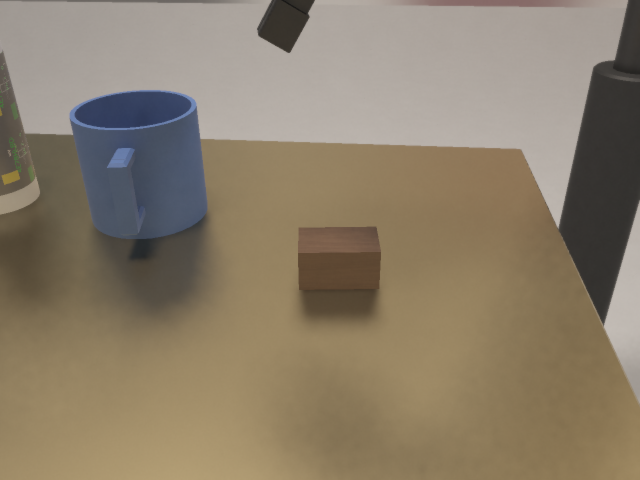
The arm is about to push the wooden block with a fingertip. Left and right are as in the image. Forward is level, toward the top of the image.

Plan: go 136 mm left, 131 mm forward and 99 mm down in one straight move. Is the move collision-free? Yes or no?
No
